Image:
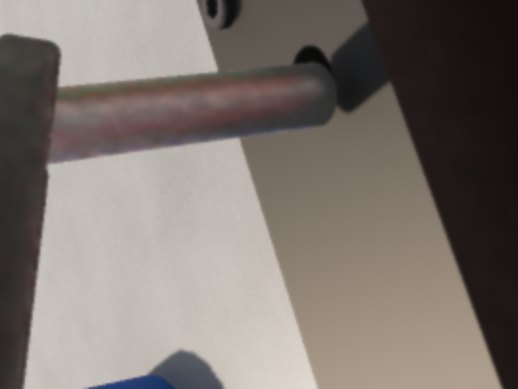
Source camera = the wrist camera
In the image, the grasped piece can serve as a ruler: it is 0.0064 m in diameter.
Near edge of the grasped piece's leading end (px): (337, 92)
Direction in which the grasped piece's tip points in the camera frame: [0.79, -0.09, 0.60]
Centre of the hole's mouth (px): (312, 82)
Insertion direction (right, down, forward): [0.88, -0.09, 0.46]
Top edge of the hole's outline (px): (308, 45)
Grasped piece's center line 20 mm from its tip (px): (152, 113)
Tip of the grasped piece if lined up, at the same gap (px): (294, 84)
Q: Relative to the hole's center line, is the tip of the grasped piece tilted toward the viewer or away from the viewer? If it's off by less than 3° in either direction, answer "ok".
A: Away
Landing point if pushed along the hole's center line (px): (331, 93)
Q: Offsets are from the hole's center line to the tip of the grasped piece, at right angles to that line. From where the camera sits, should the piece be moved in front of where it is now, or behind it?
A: behind
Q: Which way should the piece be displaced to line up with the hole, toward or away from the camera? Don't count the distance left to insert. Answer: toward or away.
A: away
